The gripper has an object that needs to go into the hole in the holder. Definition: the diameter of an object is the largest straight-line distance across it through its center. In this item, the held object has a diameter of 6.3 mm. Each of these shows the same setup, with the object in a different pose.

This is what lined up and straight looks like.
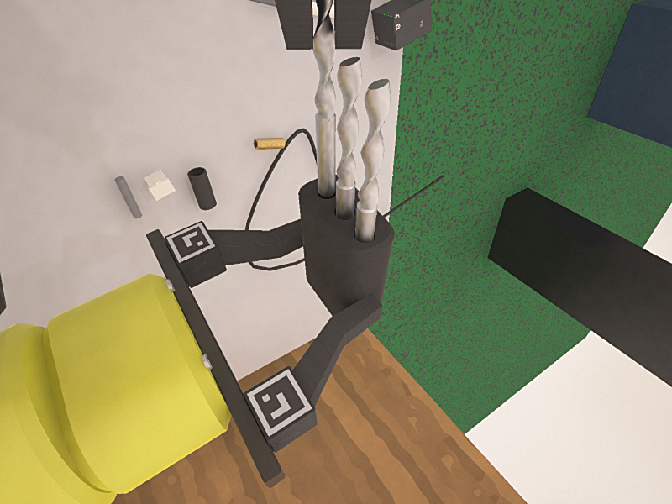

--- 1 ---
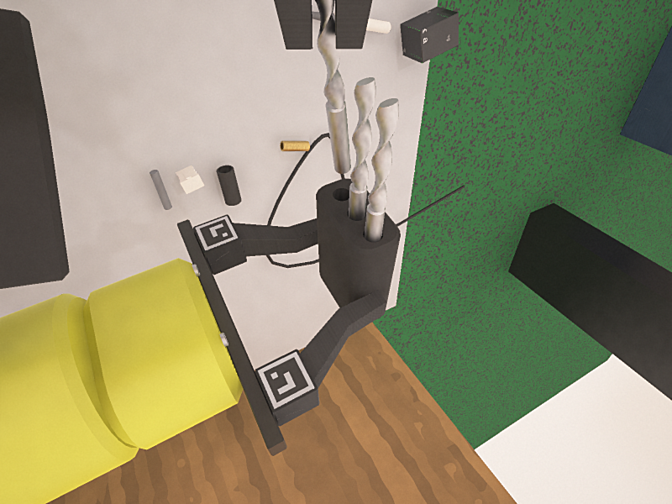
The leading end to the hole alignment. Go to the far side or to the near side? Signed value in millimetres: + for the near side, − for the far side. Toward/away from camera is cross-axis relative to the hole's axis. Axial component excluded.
1.6
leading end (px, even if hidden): (342, 168)
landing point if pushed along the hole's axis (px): (342, 191)
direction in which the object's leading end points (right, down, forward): [0.08, 0.43, 0.90]
